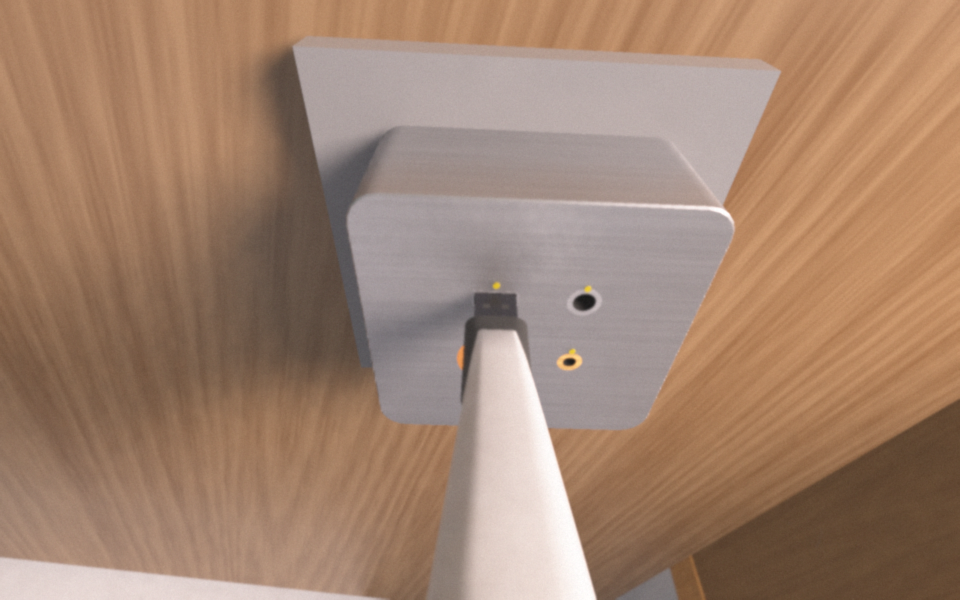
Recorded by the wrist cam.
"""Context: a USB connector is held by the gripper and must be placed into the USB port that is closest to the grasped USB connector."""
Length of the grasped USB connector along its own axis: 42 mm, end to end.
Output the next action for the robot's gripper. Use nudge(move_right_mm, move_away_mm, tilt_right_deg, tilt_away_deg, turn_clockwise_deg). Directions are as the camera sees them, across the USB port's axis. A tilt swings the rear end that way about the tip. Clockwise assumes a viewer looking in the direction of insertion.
nudge(0.0, 0.1, 0, 0, 0)
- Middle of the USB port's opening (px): (495, 299)
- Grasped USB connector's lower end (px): (495, 299)
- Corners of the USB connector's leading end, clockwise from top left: (474, 292), (516, 294), (515, 305), (474, 304)
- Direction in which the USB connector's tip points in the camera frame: [0.00, -0.66, 0.75]
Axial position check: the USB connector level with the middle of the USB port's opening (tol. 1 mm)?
Yes
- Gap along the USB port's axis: 0.2 mm
